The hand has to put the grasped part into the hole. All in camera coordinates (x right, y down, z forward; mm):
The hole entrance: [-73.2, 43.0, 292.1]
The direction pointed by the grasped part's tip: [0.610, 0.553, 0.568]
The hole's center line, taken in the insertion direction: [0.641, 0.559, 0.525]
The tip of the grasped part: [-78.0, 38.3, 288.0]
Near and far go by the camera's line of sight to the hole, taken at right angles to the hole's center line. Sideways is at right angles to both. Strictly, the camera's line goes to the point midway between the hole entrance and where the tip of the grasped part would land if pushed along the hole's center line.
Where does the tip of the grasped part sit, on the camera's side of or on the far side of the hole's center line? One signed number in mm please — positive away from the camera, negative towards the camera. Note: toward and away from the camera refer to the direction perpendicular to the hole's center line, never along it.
-0.1
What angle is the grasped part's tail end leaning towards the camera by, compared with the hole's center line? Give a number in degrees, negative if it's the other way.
3
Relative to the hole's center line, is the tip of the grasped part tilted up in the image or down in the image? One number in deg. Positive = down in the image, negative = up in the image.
0
